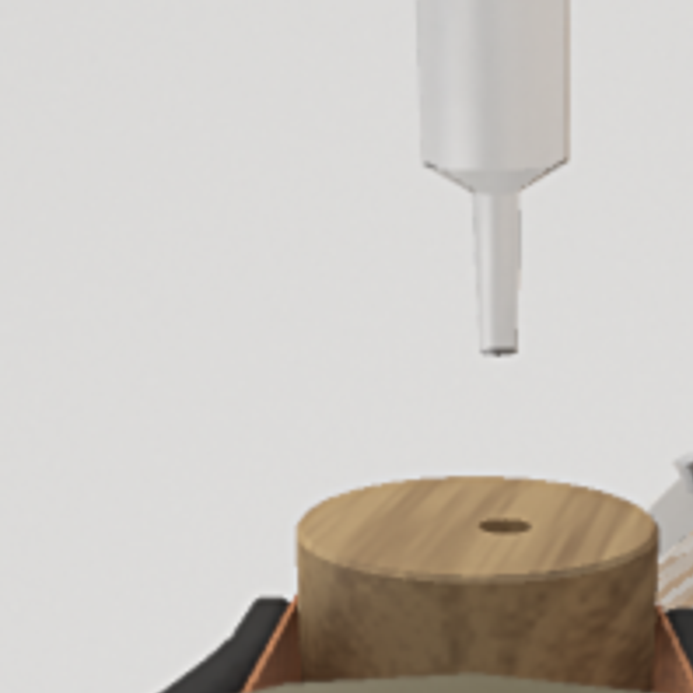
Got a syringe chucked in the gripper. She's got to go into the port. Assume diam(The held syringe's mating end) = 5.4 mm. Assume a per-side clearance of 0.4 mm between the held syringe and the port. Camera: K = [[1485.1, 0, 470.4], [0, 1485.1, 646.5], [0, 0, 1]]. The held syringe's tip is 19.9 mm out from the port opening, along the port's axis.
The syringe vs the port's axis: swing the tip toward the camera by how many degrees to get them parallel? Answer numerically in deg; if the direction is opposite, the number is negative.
3
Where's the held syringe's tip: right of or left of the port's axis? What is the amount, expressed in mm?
Left, 1 mm
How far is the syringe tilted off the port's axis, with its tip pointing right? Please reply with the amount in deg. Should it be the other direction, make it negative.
2
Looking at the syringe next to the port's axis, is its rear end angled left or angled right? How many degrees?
Left, 2°
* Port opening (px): (504, 526)
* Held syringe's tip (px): (498, 351)
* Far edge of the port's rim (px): (504, 518)
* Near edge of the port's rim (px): (504, 533)
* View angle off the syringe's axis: 78°
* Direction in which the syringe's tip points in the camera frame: [0.03, 0.92, 0.40]
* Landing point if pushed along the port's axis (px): (497, 522)
